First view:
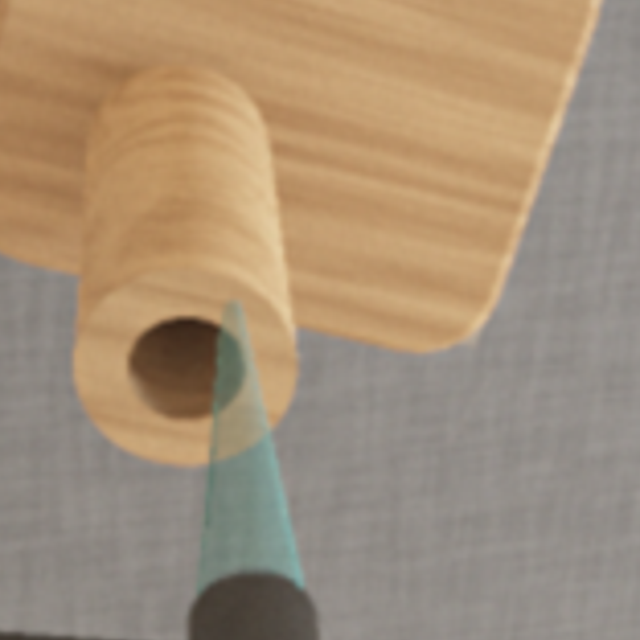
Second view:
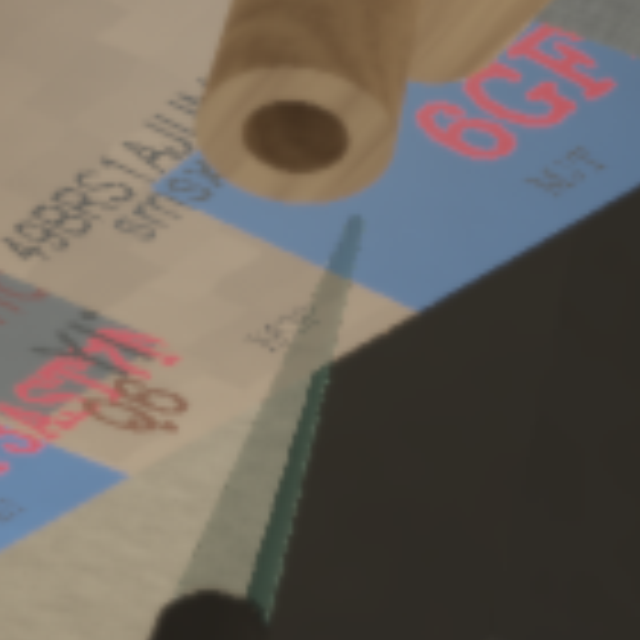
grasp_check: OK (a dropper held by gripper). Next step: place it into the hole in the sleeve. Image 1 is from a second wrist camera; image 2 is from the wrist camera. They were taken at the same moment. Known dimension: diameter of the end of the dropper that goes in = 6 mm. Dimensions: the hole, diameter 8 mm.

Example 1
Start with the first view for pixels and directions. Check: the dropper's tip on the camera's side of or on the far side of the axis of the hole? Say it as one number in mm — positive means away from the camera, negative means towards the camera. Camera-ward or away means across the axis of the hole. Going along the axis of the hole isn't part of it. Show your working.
The first view: tip at [232, 308], hole at [186, 369]
The second view: tip at [357, 220], hole at [295, 137]
Let g be the gap along the axis, d the offset away from the first view's camera, and s the offset to the right in the first view
s ≈ 3.2 mm
In the first view it looks -3.9 mm out along the axis: 0.45 g + 0.89 d - 0.02 s = -3.9
In the second view it looks 5.1 mm out along the axis: 0.75 g - 0.04 d + 0.66 s = 5.1
Solving: g = 3.7 mm, d = -6.2 mm
So: -6.2

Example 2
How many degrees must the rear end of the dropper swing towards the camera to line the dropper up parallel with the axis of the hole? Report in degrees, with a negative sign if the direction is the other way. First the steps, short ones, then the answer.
Tip at [232, 308]
30 mm back along its center line: [250, 597]
If it were straight, that would be at [250, 546]
The difference has a component of 52.9 px away from the camera
At about 15.79 px/mm, that's 52.9 / 15.79 = 3.4 mm
Its rear end leans asin(3.4 / 30) = 7° that way, so its tip points towards the camera
So: 7
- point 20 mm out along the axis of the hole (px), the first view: [191, 518]
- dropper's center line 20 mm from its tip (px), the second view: [275, 453]
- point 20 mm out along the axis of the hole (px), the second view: [238, 368]
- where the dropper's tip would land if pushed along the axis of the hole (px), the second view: [364, 182]
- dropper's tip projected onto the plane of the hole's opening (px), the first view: [230, 285]
